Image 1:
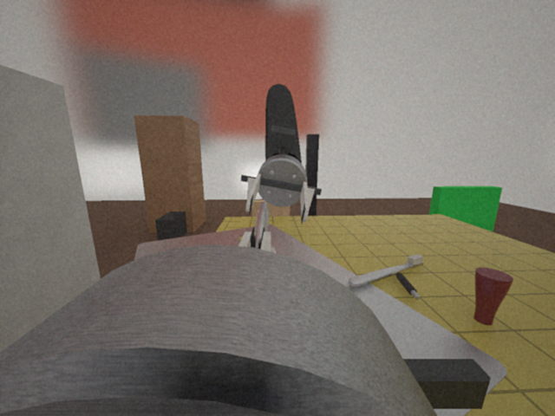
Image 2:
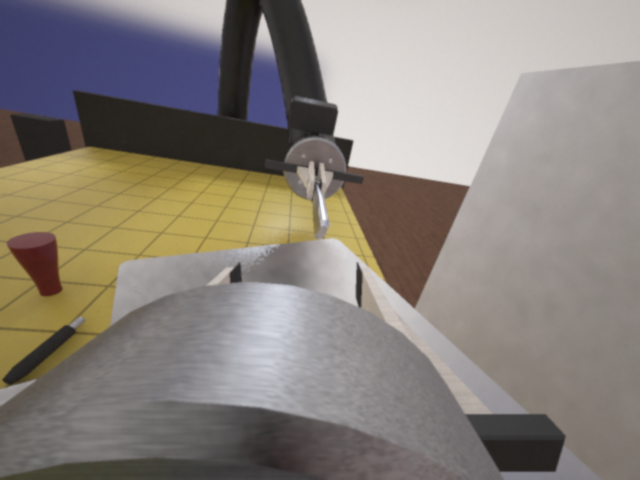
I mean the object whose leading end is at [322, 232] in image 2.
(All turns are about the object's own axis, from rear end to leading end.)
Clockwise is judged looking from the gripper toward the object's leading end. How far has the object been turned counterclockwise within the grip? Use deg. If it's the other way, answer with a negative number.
14
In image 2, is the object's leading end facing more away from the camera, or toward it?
toward
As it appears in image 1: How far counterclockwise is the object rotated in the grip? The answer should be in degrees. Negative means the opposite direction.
14
